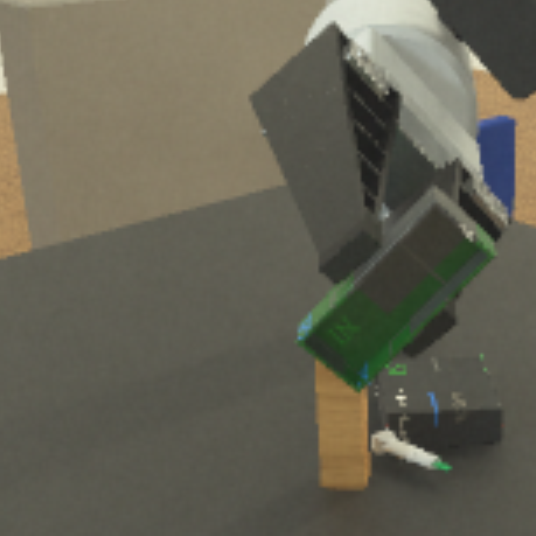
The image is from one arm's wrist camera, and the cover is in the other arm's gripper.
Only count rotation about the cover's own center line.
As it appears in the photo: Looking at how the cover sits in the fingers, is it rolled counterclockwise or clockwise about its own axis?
counterclockwise

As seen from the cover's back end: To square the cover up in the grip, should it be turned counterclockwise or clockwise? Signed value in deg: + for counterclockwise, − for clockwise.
5

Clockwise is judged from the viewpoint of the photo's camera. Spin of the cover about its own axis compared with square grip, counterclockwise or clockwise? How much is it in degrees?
counterclockwise, 5°

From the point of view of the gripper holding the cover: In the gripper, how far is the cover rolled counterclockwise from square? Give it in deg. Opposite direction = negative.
-5
